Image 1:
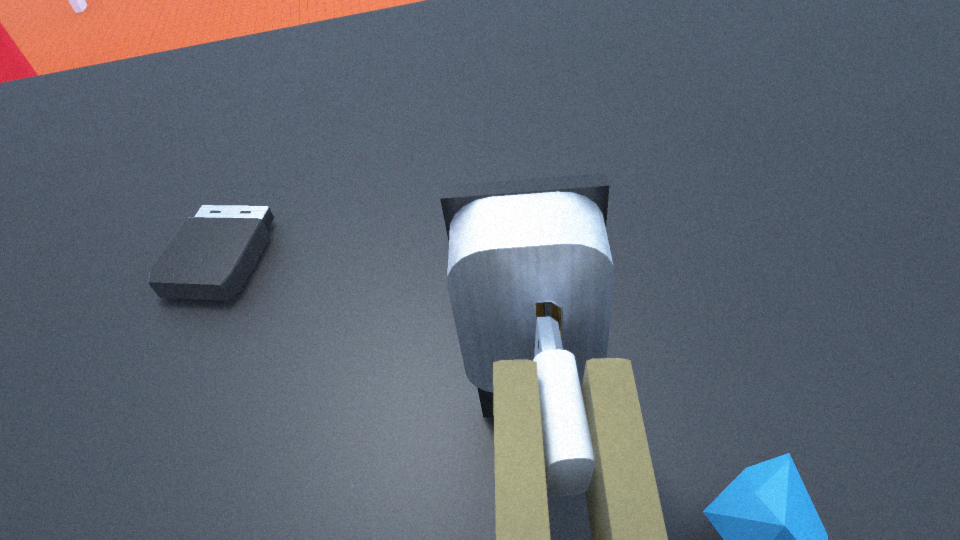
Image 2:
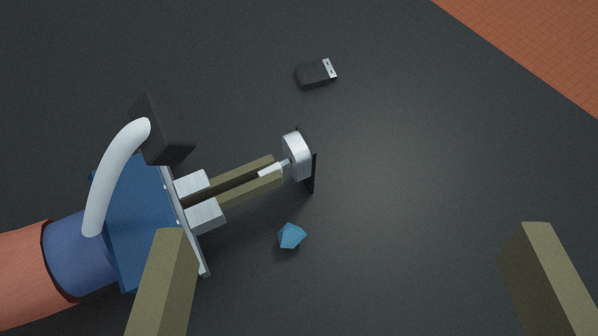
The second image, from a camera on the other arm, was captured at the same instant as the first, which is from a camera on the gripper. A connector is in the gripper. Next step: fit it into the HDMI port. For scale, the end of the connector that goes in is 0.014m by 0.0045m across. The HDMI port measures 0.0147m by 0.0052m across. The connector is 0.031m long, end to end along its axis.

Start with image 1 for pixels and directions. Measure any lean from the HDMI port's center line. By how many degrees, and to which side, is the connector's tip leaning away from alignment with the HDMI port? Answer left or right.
3 degrees, left
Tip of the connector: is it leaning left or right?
Left.
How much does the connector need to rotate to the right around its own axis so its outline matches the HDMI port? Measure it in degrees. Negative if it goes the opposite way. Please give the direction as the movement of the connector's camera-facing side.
-4
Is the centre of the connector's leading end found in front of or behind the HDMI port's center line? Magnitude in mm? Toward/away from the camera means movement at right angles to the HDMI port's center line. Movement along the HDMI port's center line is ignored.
1.7 mm behind
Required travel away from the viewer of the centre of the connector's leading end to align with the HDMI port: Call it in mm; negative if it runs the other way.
-1.7
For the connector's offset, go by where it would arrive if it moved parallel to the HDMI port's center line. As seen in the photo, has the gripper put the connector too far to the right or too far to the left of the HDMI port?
It has put it too far to the left.
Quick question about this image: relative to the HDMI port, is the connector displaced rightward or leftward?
It's displaced leftward.
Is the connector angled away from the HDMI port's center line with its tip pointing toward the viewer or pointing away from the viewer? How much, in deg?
1 deg toward
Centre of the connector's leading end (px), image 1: [545, 335]
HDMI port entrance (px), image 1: [548, 323]
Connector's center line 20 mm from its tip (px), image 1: [559, 420]
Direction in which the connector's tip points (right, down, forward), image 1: [-0.06, -0.74, 0.67]
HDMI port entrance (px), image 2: [291, 162]
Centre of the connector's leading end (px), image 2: [289, 162]
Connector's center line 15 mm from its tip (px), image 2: [275, 170]
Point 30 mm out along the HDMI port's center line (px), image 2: [261, 174]
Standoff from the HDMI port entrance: 1.8 mm
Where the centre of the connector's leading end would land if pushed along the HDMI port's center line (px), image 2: [290, 162]
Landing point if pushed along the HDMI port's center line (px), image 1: [545, 328]
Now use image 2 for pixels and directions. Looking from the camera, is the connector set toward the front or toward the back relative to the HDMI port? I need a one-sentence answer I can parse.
It is set toward the back.
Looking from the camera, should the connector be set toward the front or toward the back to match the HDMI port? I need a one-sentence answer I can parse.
It should be set toward the front.
